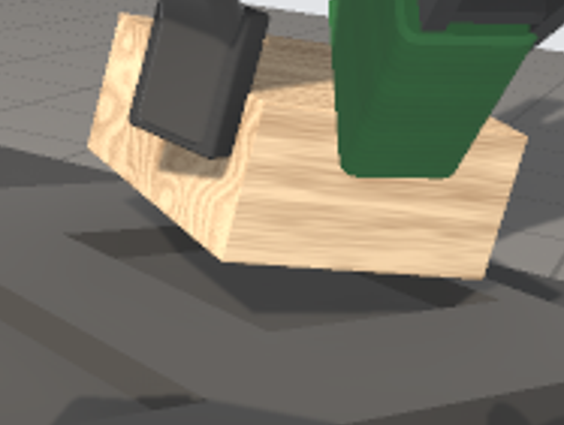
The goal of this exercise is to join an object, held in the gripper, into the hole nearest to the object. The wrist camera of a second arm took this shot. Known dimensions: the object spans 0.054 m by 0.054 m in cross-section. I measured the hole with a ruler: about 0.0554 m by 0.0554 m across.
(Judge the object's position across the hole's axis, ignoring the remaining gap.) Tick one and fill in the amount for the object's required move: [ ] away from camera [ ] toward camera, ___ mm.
Toward camera, 7.8 mm

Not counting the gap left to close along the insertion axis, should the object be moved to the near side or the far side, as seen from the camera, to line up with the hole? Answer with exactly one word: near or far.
near

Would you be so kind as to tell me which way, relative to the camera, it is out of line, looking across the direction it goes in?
Away from the camera

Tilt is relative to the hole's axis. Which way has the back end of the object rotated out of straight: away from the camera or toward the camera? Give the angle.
Toward the camera, 2.9°

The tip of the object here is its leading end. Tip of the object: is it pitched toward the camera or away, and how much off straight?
Away, 2.9°

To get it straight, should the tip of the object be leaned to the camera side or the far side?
Lean it 2.9° to the camera side.

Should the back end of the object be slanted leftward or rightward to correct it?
It should be slanted leftward.

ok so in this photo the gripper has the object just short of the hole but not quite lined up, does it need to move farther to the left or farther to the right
farther to the right

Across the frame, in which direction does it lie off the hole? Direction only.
left

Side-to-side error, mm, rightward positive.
-1.5 mm
